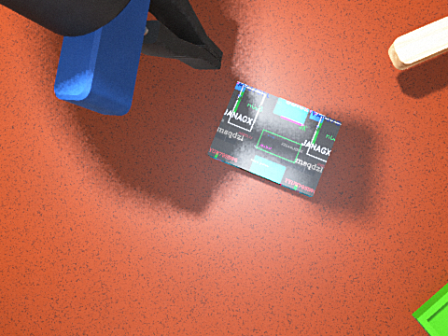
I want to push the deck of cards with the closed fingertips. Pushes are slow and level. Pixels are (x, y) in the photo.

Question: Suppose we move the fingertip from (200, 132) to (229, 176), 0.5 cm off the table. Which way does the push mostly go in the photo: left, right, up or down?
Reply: down

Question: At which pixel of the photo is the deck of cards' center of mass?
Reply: (274, 140)

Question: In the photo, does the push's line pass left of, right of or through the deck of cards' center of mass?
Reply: Left of it

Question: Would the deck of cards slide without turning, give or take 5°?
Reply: No.
